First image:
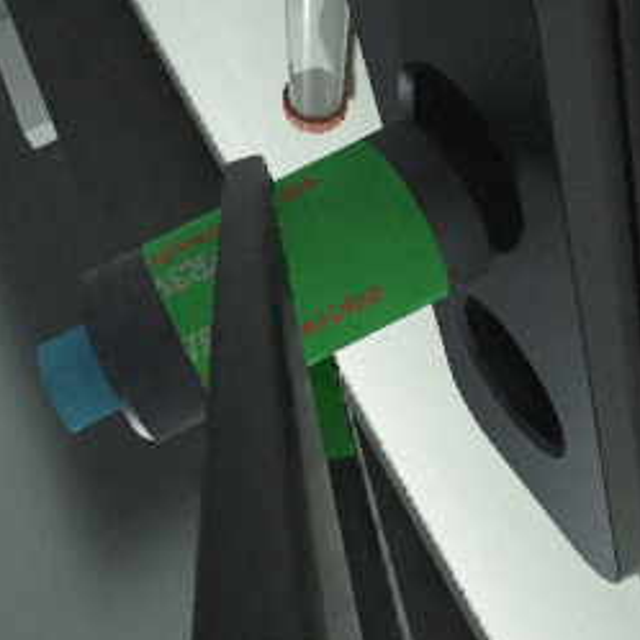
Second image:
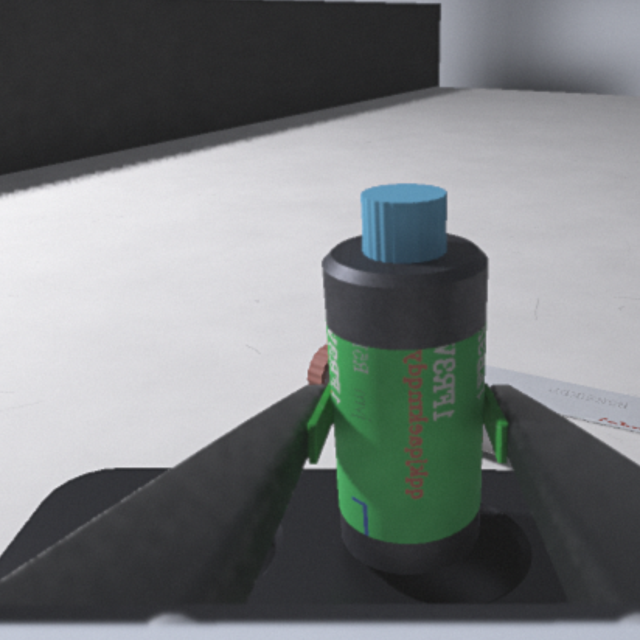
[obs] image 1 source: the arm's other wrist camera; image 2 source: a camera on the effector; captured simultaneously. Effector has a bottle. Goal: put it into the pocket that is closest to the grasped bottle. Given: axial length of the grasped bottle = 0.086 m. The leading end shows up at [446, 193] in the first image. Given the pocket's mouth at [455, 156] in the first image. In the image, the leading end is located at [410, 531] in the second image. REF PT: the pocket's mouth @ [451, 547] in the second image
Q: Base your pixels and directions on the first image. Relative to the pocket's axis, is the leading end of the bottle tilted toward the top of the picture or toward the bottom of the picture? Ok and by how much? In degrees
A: up, 1 deg
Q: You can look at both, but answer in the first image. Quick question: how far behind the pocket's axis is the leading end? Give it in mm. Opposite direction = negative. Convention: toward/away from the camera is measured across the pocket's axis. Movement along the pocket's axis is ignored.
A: 9.3
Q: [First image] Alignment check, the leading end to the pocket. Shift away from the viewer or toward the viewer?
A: toward
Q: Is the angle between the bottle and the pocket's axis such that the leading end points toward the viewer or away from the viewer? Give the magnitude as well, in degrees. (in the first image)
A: toward, 1 deg
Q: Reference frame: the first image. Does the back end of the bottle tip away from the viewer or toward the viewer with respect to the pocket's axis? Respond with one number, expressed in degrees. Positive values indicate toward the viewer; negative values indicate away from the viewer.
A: -1
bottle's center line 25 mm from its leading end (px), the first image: [336, 248]
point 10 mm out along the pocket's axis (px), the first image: [408, 178]
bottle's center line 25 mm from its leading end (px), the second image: [408, 449]
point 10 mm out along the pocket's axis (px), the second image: [452, 515]
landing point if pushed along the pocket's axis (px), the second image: [410, 537]
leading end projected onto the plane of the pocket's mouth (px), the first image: [454, 189]
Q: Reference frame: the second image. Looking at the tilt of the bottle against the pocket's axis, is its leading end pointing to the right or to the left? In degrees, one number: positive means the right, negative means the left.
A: 1
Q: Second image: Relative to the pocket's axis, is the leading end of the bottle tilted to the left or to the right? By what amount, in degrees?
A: right, 1 deg
